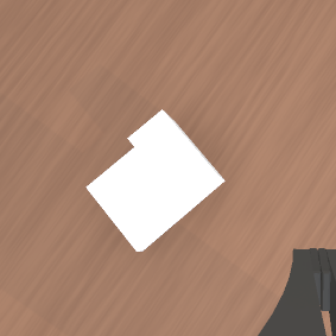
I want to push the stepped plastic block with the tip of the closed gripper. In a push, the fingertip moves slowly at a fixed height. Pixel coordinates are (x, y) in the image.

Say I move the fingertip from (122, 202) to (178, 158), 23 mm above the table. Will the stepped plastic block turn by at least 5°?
No
